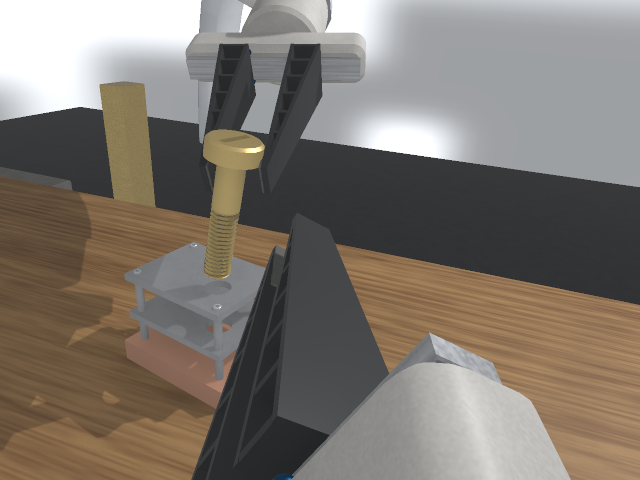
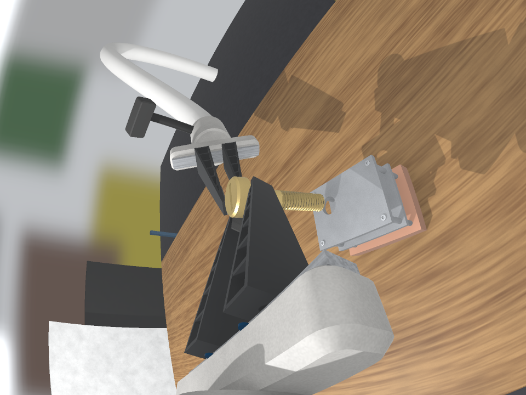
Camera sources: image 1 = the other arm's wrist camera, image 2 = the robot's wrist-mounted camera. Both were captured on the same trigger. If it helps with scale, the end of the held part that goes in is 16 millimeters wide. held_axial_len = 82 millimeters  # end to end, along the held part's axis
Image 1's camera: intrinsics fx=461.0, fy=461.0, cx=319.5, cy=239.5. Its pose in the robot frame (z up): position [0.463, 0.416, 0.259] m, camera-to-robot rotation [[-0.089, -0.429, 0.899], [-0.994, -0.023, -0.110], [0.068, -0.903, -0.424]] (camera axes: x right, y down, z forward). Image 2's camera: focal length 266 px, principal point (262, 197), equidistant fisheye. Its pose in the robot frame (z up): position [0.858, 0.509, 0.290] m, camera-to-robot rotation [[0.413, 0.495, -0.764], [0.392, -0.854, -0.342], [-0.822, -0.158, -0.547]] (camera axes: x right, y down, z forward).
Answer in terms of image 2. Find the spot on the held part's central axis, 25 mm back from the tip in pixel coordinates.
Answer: (296, 201)

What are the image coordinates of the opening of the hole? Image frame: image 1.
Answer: (217, 287)

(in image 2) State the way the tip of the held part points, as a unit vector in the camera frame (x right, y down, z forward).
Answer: [0.90, 0.06, 0.44]

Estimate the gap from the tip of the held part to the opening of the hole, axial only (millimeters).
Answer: 11

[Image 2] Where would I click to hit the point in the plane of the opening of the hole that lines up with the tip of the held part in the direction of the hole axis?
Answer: (327, 204)

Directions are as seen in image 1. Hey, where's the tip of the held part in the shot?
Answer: (216, 272)

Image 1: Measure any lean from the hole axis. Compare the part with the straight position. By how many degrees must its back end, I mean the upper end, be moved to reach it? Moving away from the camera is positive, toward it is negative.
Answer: +5°

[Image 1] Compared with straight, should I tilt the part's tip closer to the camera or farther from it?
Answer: Closer to the camera.

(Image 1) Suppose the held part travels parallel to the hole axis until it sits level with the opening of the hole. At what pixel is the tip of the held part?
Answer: (217, 288)

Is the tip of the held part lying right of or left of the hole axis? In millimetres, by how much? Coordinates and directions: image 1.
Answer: 0 mm

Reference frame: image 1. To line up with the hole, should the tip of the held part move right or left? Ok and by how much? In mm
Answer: 0 mm

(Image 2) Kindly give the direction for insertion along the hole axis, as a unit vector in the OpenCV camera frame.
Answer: [0.82, 0.16, 0.55]

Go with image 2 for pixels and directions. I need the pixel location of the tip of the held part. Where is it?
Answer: (319, 202)

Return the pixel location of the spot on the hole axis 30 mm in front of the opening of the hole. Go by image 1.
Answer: (216, 242)

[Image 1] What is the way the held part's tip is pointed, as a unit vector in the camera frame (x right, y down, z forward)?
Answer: [-0.22, 0.86, 0.46]

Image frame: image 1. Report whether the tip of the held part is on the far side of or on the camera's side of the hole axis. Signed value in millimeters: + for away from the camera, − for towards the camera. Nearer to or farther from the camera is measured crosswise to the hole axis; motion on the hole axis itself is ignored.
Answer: -1

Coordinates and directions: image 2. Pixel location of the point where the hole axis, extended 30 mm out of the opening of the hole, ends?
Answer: (305, 200)

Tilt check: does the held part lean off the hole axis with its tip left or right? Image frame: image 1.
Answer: left

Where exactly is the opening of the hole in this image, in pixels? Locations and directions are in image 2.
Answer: (328, 205)

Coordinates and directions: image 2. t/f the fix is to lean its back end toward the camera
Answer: true

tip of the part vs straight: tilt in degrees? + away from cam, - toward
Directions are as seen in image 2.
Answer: -7°
